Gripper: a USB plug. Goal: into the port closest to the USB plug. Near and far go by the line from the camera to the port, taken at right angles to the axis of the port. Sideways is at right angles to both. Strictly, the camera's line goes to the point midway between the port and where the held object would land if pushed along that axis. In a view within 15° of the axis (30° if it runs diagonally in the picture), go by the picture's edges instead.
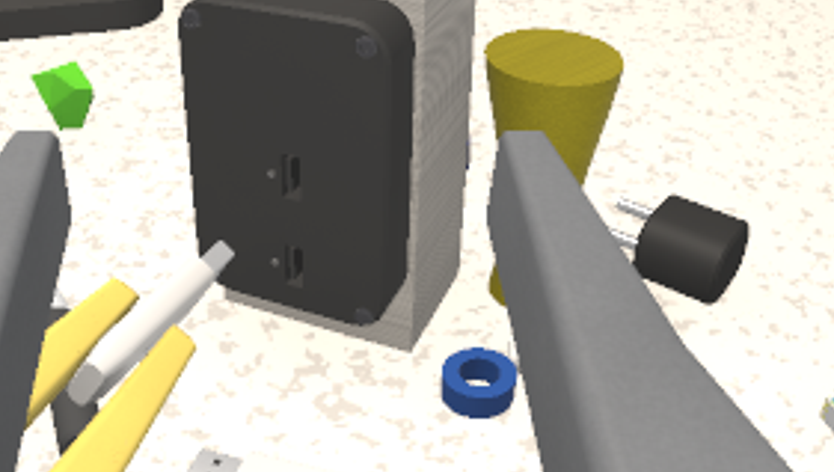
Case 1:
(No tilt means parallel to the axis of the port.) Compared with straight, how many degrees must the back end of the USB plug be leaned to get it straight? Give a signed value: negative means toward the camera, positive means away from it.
+5°

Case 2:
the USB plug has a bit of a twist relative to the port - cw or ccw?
cw

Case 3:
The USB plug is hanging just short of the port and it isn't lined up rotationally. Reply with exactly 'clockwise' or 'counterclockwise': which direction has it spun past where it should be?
clockwise

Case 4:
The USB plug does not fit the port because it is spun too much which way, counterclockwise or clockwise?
clockwise
